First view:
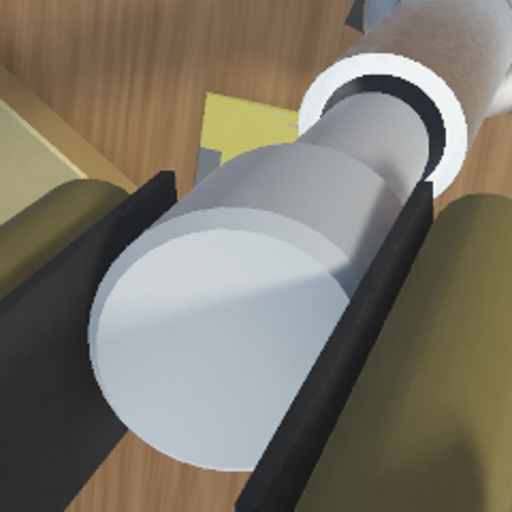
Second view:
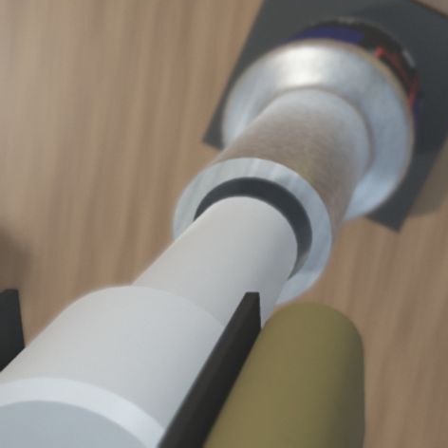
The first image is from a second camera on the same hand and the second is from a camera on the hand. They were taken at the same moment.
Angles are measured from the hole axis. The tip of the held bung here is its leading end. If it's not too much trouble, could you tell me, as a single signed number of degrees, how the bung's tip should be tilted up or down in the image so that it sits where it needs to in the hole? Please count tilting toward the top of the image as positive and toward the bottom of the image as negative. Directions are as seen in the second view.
-4.4°

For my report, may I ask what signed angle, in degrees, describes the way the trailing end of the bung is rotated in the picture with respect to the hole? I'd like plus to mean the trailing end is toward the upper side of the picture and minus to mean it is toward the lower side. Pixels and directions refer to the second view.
-4.4°

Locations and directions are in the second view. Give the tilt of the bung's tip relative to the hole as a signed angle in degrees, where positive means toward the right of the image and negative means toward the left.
+4.2°

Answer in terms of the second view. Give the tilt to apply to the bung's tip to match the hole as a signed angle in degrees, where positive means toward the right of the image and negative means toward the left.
-4.2°
